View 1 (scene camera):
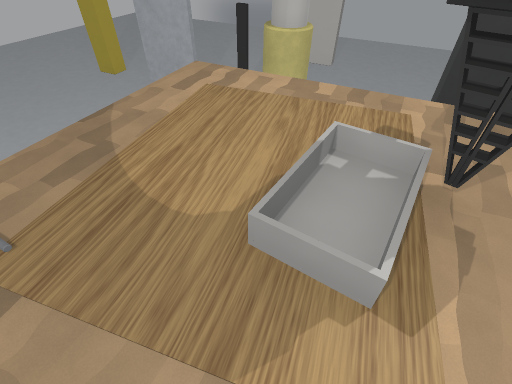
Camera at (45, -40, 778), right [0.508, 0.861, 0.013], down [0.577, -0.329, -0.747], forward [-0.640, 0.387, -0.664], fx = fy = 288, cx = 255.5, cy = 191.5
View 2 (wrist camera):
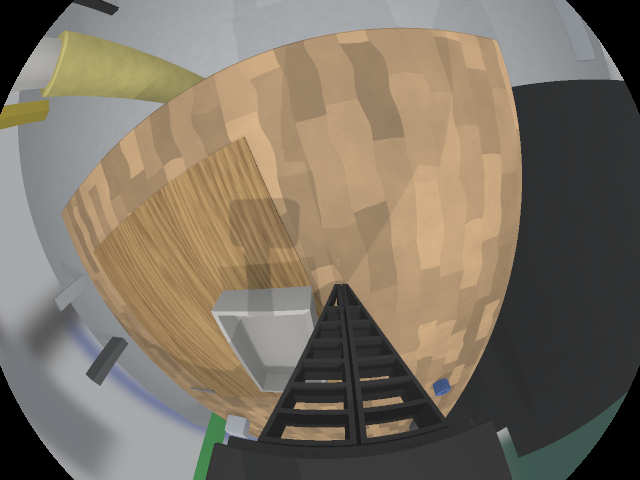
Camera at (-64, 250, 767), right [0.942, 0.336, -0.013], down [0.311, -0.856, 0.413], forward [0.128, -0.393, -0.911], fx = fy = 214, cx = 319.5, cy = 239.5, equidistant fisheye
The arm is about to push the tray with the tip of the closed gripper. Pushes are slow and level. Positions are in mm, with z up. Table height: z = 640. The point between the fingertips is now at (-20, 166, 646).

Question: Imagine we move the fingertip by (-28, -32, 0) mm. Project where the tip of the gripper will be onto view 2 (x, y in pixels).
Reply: (290, 310)

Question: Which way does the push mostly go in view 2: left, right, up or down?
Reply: left

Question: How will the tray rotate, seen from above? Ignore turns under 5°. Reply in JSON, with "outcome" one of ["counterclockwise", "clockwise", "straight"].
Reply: {"outcome": "counterclockwise"}

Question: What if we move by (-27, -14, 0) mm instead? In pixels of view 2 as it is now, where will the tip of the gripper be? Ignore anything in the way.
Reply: (298, 294)

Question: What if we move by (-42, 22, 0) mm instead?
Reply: (291, 246)
